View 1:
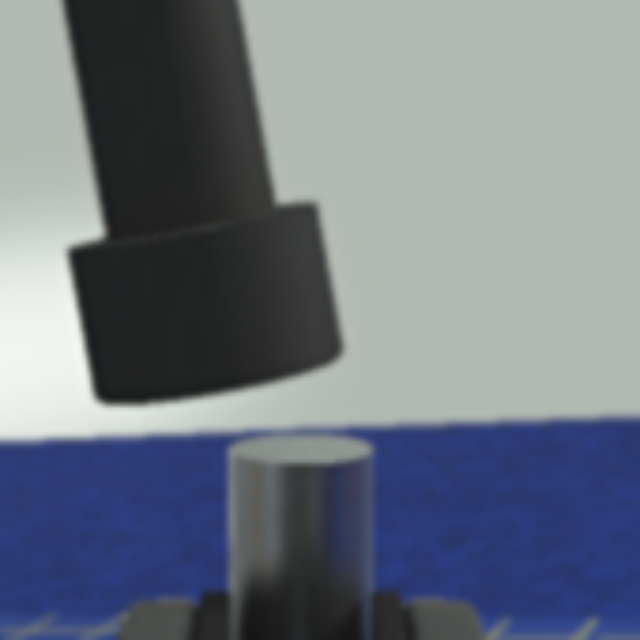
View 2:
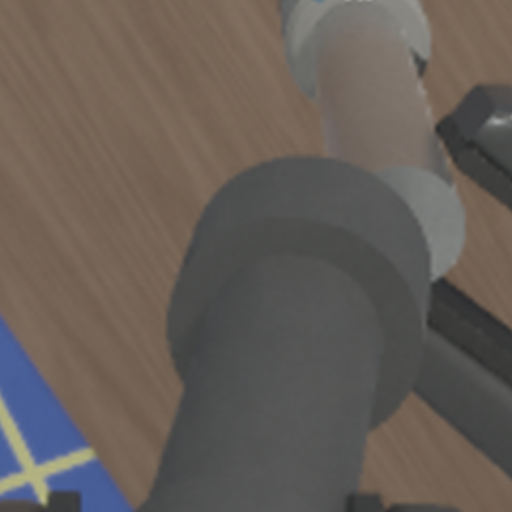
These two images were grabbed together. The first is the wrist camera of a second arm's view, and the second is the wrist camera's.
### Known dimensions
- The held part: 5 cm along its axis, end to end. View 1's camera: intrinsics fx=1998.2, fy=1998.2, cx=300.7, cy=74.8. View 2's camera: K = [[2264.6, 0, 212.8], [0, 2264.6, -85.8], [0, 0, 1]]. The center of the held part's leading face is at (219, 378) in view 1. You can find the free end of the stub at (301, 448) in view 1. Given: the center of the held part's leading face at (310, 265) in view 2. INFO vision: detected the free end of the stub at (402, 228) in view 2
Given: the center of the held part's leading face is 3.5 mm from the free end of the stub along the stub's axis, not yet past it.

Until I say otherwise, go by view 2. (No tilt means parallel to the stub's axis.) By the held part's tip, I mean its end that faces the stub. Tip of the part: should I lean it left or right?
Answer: Left.

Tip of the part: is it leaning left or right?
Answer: Right.

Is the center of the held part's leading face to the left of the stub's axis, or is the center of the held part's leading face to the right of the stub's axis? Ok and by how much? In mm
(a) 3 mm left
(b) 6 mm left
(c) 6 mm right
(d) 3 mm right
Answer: b

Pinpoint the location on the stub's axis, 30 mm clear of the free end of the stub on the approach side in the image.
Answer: (447, 414)

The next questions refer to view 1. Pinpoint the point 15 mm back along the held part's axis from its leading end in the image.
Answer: (174, 132)

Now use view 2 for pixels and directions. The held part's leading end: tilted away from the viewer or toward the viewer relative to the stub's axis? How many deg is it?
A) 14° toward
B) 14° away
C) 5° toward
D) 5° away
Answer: C

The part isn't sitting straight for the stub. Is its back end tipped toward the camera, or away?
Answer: Away

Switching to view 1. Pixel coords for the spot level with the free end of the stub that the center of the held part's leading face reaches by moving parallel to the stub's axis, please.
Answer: (219, 435)

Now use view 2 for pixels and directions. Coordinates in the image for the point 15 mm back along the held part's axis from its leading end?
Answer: (282, 381)

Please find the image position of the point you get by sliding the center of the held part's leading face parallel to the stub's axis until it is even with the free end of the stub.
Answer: (308, 247)

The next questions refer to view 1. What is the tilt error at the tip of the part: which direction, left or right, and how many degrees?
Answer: Right, 10°

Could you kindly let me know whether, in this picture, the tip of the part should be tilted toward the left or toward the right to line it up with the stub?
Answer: The tip should be tilted toward the left.
